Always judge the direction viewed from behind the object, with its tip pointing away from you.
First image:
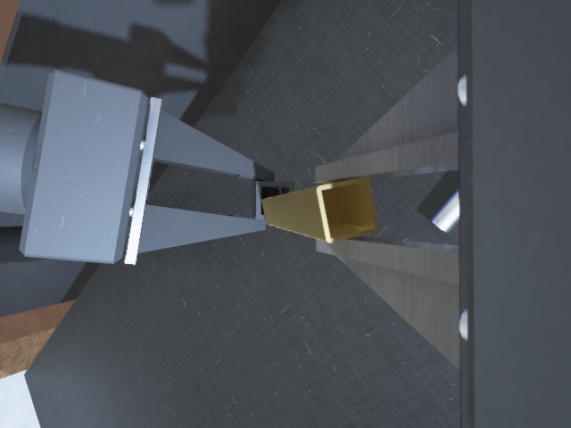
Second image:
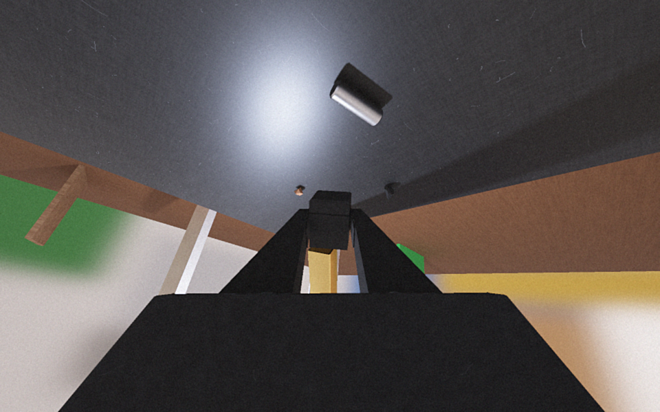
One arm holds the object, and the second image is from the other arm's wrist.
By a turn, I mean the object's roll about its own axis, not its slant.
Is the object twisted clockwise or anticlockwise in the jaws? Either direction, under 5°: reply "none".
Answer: Anticlockwise
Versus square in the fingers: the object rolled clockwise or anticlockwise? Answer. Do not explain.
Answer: Anticlockwise
